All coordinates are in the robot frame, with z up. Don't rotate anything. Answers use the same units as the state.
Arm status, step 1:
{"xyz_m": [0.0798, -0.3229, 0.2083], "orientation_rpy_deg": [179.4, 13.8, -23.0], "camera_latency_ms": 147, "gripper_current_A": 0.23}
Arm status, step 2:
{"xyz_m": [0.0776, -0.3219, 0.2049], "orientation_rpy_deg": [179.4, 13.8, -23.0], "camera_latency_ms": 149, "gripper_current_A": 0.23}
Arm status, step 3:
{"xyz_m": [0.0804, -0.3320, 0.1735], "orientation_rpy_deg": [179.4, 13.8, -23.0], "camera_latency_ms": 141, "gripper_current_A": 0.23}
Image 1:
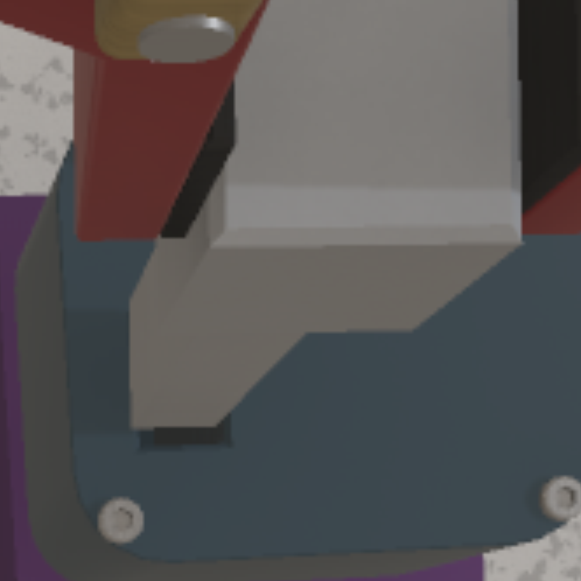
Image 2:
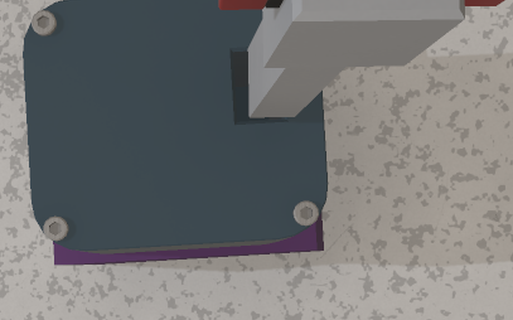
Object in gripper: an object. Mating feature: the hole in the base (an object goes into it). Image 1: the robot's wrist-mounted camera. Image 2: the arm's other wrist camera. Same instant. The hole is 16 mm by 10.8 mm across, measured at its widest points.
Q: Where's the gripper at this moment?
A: [0.0804, -0.3320, 0.1735]

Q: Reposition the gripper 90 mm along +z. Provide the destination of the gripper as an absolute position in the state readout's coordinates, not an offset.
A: [0.0804, -0.3320, 0.2635]
